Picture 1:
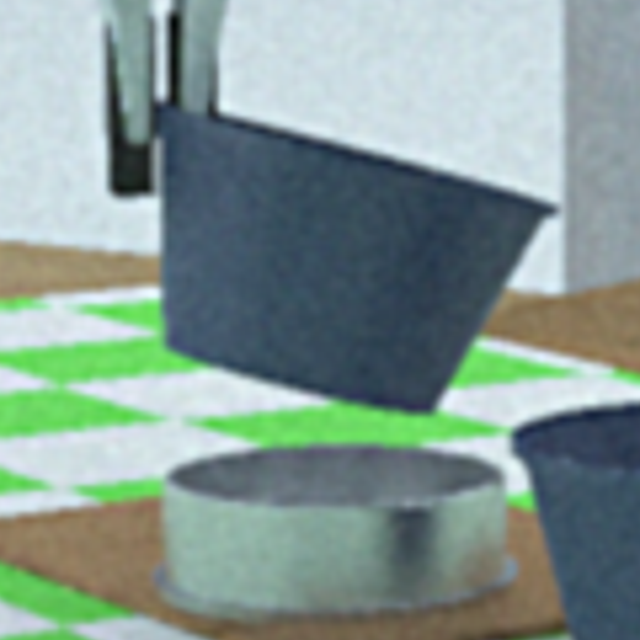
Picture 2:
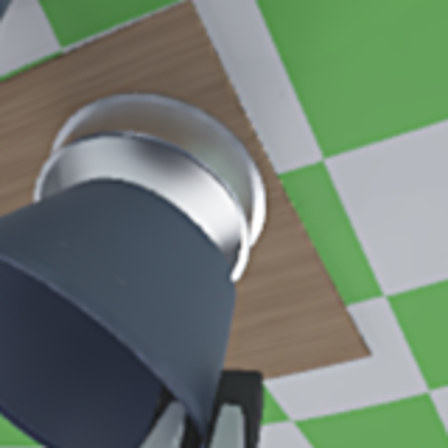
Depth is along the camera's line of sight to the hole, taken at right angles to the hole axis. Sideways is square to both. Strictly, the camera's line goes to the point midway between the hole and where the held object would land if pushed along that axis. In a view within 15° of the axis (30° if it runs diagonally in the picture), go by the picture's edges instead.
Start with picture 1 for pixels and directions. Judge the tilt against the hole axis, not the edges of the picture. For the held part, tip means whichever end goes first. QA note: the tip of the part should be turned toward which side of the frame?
Right

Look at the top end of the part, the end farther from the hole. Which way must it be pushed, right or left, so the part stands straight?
Left

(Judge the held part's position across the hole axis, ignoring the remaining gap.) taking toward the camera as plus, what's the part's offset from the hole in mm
+5.0 mm

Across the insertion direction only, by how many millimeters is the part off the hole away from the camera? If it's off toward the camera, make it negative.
-5.0 mm

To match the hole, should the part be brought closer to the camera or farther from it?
Farther

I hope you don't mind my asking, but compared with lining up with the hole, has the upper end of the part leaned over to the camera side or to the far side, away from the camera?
Far side

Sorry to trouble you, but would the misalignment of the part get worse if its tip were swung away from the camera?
No

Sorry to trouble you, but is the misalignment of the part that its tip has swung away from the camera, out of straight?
No

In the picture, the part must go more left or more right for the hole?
More right
